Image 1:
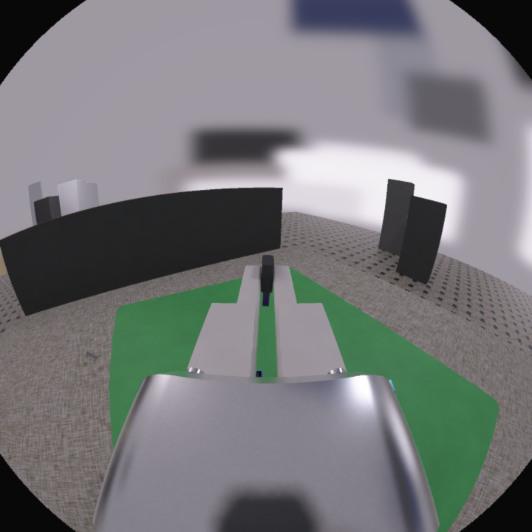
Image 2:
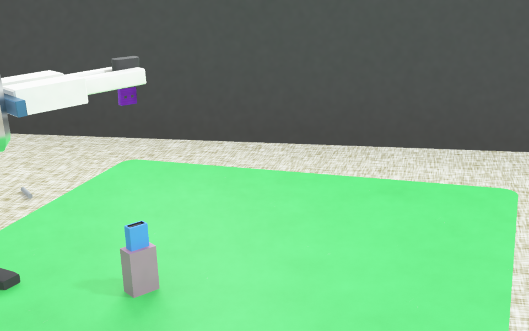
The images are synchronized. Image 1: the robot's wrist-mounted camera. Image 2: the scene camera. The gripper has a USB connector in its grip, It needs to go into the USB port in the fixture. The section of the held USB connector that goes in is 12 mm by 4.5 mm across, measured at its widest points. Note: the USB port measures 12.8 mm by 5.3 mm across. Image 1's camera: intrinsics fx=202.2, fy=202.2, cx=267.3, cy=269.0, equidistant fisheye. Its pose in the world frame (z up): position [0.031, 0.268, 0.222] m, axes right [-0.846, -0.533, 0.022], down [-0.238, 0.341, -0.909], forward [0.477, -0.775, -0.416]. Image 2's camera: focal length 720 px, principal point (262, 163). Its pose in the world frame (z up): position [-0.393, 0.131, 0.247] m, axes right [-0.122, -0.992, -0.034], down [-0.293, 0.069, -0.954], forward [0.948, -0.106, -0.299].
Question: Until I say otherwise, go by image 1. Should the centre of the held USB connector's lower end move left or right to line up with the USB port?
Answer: Left
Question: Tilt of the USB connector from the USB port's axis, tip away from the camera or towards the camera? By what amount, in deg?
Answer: 1 degree towards
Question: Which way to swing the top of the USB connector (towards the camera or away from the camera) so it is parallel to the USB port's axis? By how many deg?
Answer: 1 degree towards
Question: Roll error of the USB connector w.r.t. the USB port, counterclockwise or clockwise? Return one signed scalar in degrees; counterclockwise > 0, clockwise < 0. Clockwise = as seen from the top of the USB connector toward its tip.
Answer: 0
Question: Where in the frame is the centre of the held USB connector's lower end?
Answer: (265, 301)
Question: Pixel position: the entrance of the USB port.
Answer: (258, 376)
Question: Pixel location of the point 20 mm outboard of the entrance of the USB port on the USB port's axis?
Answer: (258, 363)
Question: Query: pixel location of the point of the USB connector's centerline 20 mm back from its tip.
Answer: (267, 276)
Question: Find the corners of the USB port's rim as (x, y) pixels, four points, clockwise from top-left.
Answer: (256, 370), (261, 371), (261, 381), (255, 381)
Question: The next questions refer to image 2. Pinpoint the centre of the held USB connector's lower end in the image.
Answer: (127, 104)
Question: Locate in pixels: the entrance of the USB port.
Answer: (135, 224)
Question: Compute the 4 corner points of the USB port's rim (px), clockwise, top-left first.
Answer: (126, 225), (141, 221), (145, 223), (129, 227)
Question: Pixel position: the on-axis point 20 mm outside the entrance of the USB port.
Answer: (133, 198)
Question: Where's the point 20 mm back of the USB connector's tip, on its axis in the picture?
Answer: (126, 75)
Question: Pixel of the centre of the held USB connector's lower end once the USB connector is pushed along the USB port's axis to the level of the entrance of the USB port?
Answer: (139, 226)
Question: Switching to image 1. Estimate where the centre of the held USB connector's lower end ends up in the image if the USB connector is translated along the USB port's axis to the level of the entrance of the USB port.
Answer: (264, 376)
